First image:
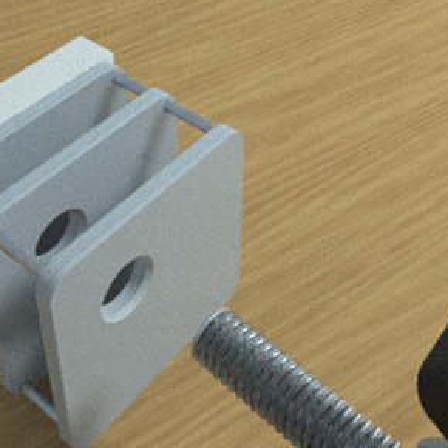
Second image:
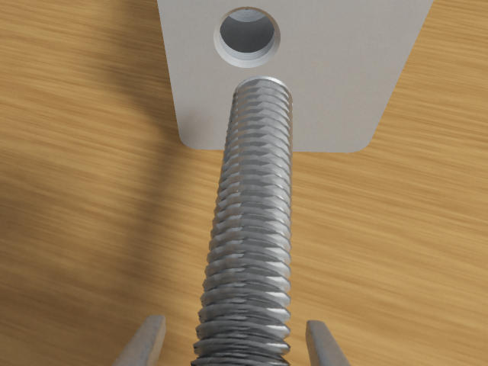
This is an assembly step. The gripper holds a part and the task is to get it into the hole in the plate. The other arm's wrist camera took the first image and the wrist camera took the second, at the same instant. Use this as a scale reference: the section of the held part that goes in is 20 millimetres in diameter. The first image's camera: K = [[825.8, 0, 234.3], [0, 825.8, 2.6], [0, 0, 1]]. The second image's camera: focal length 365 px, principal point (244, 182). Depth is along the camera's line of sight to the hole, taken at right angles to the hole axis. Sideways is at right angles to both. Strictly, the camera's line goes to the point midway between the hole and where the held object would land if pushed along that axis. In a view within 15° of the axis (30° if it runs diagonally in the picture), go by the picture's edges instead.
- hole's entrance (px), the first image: (128, 289)
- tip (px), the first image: (210, 332)
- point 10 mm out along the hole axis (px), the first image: (149, 304)
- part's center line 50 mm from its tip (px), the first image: (332, 434)
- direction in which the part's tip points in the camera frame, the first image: [-0.73, -0.37, 0.57]
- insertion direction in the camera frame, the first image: [-0.79, -0.35, 0.51]
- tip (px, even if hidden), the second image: (262, 98)
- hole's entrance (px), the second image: (247, 39)
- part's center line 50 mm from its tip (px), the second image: (251, 232)
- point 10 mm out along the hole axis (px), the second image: (247, 55)
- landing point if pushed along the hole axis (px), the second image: (260, 41)
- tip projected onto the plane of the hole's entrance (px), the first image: (138, 281)
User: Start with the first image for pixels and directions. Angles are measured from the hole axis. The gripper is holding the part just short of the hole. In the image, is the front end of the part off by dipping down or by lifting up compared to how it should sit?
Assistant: up
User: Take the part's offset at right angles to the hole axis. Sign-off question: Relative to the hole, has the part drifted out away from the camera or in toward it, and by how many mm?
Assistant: Out away from the camera, 3.1 mm
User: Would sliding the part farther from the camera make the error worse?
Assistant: Yes
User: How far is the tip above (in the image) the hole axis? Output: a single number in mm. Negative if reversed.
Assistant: 4.1
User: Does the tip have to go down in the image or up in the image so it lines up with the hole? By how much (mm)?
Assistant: down, 4.1 mm
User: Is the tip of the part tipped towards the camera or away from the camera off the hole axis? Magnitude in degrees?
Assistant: away, 2.9°
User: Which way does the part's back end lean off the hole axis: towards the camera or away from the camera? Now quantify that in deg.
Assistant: towards, 2.9°
